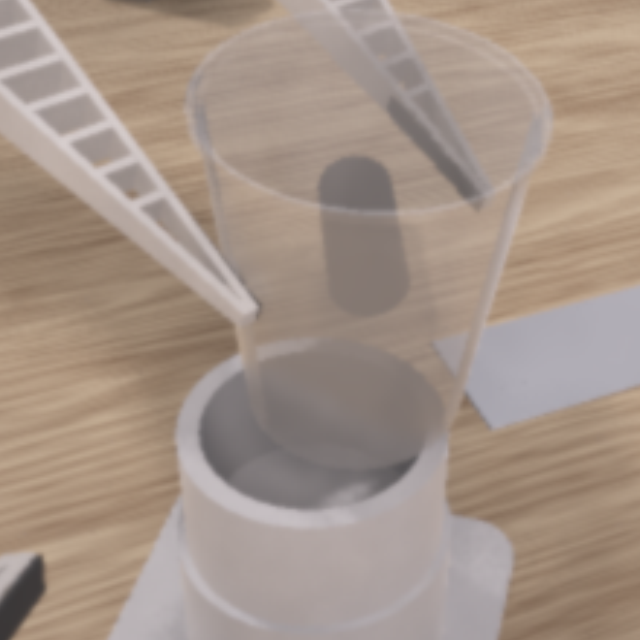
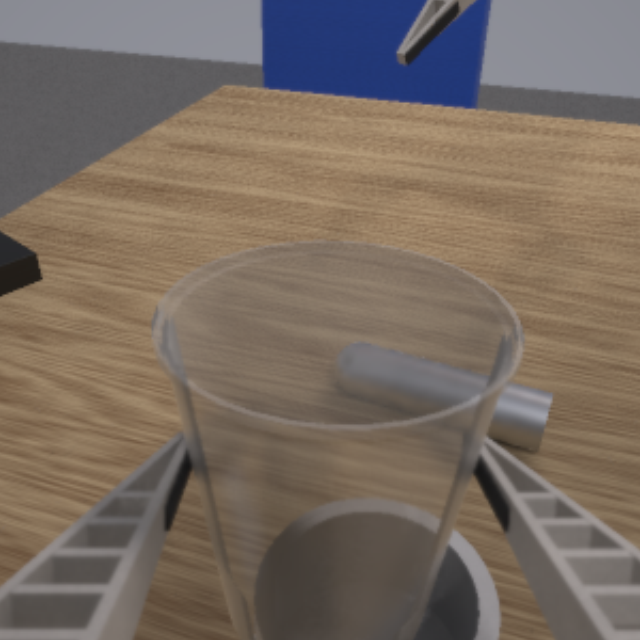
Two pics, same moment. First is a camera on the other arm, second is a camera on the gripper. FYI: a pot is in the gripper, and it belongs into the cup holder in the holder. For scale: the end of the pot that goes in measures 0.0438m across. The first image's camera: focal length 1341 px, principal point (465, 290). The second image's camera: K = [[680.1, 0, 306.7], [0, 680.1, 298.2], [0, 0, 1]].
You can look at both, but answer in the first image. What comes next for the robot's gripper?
Tilt the pot's rear end 3° away from the camera, pivoting on its tip. Move the pot 0.8 cm left and 0.8 cm toward the camera. Then slide it straight in.
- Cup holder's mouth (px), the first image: (313, 425)
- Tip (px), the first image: (355, 389)
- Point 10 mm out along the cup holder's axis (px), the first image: (313, 389)
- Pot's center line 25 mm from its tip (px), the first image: (360, 299)
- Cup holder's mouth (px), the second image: (375, 592)
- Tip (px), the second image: (325, 588)
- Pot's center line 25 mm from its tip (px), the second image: (328, 506)
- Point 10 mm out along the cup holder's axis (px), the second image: (378, 563)
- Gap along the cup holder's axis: 0.3 cm
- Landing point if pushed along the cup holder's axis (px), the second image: (325, 595)
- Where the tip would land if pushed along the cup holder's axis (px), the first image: (355, 398)

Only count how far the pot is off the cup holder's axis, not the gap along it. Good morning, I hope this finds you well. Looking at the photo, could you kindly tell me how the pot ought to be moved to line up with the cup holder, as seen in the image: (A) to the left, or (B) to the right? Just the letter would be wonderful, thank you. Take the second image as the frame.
B

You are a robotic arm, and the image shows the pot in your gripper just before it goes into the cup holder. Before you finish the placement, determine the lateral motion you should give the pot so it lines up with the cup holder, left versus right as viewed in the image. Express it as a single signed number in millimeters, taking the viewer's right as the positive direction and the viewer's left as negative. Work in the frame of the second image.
+11 mm
